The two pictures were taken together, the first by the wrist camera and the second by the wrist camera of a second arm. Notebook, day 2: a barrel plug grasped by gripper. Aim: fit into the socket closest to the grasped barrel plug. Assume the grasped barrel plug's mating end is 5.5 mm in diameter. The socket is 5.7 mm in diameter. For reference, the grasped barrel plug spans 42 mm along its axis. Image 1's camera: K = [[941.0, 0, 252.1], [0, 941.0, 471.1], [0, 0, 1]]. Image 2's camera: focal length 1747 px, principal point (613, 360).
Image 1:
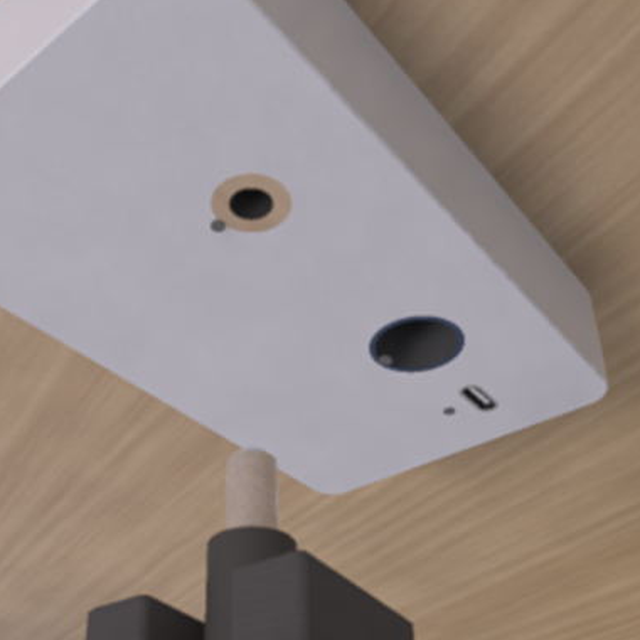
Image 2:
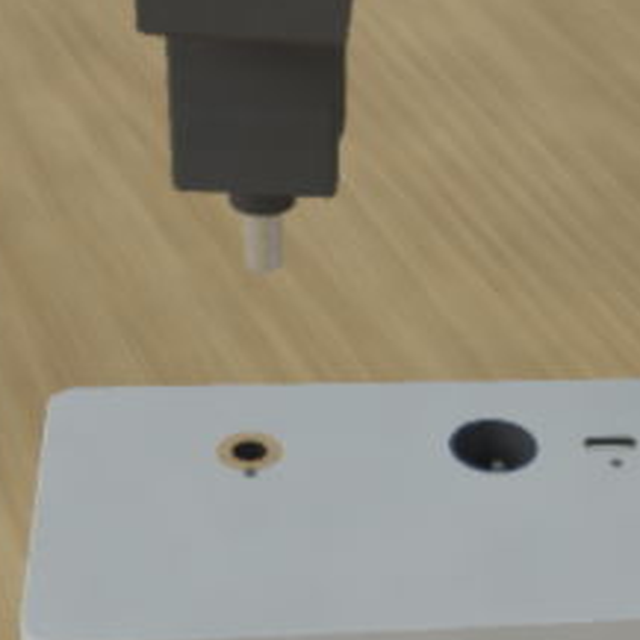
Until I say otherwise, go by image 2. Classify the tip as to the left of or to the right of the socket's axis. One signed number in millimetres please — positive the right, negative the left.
+2
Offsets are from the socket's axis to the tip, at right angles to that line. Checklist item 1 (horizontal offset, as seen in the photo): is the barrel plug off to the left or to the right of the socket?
Right
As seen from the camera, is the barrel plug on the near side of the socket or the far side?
near
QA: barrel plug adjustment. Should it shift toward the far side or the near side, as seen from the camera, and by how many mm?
Far side, 1 mm
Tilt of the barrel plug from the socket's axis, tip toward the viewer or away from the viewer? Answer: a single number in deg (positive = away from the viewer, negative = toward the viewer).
-1.3
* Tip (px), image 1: (252, 456)
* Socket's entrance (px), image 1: (251, 204)
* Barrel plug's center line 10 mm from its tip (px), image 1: (252, 537)
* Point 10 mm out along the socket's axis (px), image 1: (250, 265)
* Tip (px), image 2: (263, 266)
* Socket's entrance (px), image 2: (249, 451)
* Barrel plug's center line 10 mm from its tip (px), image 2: (263, 206)
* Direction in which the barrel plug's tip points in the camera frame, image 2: [-0.10, 0.83, 0.55]
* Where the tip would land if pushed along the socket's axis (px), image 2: (263, 456)
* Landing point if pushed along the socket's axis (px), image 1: (254, 218)
